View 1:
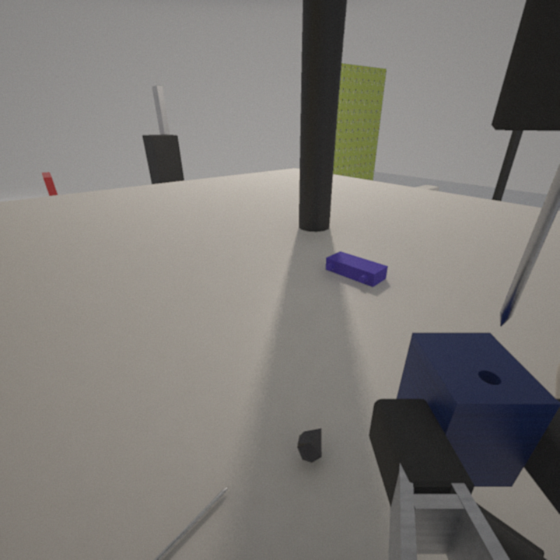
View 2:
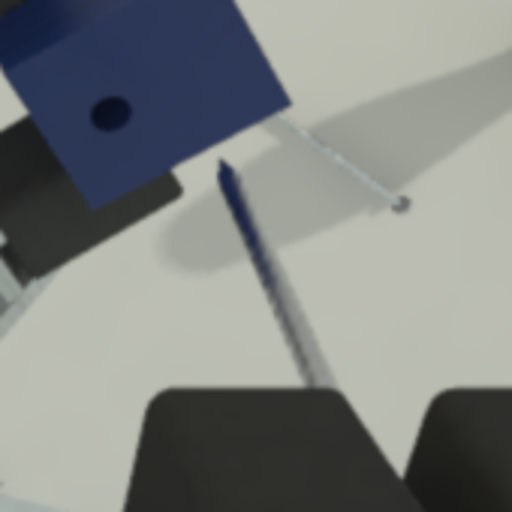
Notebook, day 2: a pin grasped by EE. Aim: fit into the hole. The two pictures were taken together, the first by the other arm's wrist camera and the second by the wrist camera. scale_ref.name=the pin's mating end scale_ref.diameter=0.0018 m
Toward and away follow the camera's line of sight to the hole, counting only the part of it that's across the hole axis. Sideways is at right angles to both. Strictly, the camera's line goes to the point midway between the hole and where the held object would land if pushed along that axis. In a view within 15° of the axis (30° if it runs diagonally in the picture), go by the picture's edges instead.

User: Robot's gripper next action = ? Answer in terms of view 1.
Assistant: Tilt the pin's tail end 10° further from the camera, pivoting on its tip. Shift the pin 1 mm to the right and 6 mm nearer to the camera. Then slide it straight in.
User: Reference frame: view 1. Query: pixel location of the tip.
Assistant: [501, 326]
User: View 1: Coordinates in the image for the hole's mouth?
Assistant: [489, 377]
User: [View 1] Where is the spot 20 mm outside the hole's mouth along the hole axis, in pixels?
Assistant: [532, 274]
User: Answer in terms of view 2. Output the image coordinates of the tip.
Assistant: [220, 159]
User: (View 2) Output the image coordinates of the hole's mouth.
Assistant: [110, 114]
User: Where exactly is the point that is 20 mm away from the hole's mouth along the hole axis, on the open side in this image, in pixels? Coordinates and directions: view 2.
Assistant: [212, 277]
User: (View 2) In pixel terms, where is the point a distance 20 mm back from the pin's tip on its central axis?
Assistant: [302, 343]
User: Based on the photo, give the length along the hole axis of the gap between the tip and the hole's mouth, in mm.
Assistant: 7 mm
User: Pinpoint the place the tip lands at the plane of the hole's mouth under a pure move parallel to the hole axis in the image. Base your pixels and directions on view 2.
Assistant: [183, 108]
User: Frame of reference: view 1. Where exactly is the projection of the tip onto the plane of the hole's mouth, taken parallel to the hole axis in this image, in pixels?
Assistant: [488, 357]
